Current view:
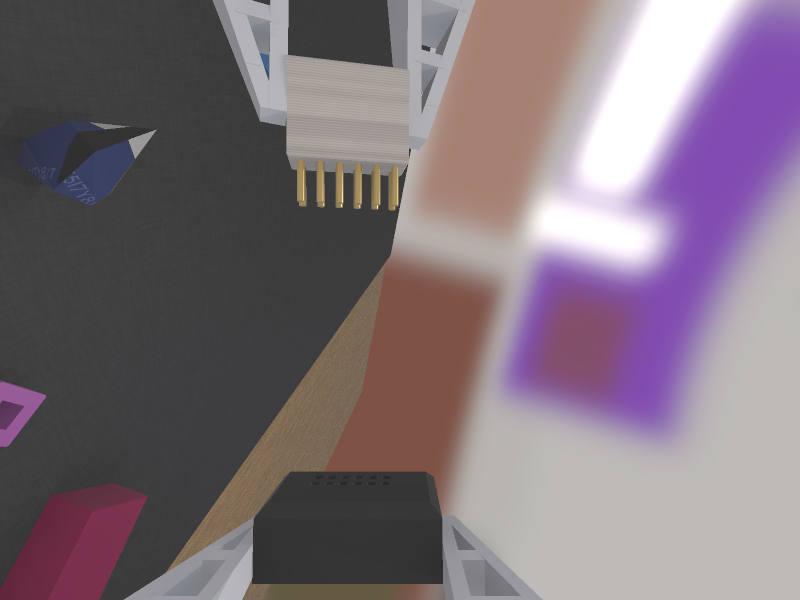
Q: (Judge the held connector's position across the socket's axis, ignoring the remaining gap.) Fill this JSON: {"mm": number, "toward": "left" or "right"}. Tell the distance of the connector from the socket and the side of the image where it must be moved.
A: {"mm": 1, "toward": "right"}
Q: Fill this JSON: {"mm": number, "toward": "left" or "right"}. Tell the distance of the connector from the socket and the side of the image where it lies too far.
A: {"mm": 1, "toward": "left"}
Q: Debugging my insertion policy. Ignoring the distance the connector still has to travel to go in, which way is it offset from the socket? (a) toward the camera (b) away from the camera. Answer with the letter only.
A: a
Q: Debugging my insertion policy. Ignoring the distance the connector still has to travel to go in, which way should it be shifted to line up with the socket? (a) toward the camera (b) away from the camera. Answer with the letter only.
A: b
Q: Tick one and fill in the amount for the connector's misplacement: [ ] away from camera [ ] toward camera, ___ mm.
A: Toward camera, 26 mm
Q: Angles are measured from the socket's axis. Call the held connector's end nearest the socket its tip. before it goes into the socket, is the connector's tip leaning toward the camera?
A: no
